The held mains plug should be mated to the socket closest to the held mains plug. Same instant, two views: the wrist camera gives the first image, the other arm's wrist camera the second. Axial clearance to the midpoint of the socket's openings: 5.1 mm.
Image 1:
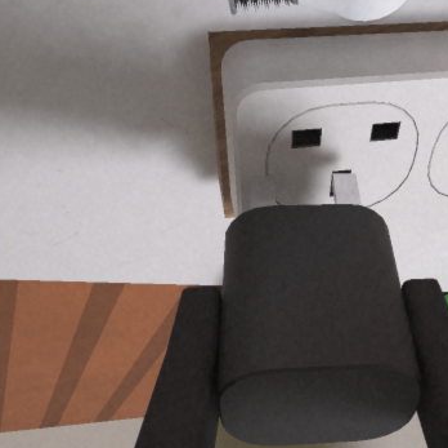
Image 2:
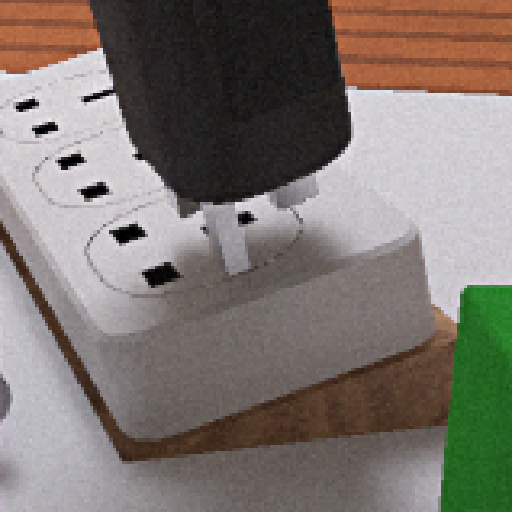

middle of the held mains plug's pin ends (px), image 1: x=303, y=205
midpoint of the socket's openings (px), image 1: x=342, y=163
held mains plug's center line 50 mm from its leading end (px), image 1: x=315, y=350
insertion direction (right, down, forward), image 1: [-0.24, -0.78, 0.57]
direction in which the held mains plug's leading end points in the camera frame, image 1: [-0.08, -0.76, 0.64]
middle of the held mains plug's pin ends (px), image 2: x=256, y=216
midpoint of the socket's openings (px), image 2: x=191, y=236
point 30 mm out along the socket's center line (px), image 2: x=153, y=88
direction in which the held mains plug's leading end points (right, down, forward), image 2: [0.25, 0.78, 0.58]
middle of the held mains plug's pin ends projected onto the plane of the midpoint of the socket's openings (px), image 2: x=262, y=241
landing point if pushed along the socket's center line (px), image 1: x=300, y=193
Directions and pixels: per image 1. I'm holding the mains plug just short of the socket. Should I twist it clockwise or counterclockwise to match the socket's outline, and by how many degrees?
Clockwise, 2.0 degrees.
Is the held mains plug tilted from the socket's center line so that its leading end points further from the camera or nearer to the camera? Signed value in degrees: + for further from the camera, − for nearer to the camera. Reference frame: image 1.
5.7
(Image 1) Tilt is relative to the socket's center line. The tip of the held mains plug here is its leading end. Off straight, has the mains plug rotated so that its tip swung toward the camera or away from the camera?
Away from the camera
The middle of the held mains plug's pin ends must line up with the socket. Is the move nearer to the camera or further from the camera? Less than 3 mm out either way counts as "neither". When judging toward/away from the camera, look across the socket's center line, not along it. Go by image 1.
nearer
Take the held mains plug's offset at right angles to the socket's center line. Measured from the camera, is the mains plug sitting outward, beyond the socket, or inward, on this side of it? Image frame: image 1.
Outward
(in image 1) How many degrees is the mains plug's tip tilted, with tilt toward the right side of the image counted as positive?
7.8°
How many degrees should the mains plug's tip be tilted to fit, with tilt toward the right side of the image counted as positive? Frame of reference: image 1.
-7.8°
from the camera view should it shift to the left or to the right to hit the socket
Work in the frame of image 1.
to the right
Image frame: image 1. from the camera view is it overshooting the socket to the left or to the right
to the left
